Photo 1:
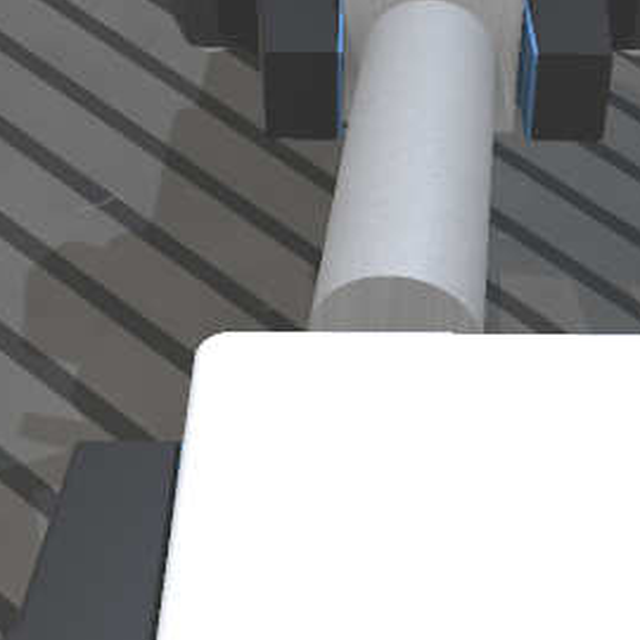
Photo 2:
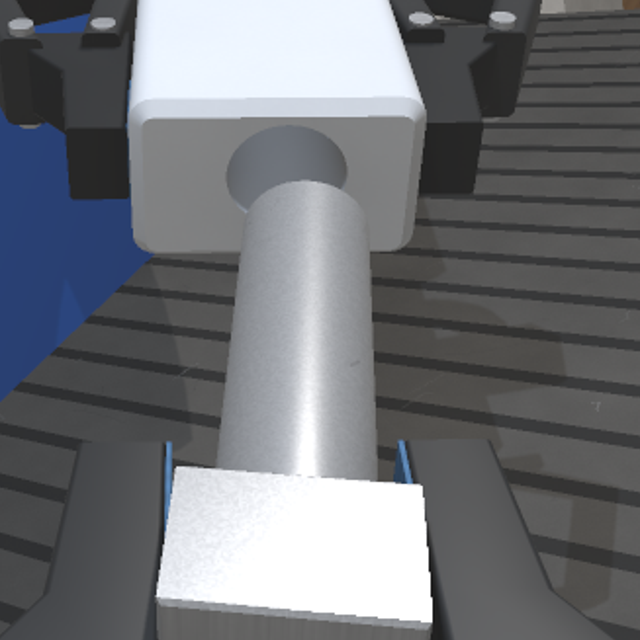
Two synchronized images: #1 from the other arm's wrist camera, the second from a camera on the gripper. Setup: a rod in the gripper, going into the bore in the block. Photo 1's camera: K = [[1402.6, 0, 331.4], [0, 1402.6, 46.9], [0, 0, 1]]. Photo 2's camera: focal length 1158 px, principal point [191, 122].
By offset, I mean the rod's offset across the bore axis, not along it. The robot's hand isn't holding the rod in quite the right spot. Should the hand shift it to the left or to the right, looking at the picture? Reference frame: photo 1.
It should shift it to the right.
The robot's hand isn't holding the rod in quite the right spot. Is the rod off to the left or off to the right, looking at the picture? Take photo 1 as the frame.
It's off to the left.
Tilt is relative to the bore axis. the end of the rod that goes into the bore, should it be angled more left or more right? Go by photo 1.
right
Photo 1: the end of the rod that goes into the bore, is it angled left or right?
left
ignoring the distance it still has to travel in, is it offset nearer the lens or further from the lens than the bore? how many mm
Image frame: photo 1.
further from the lens, 1.6 mm
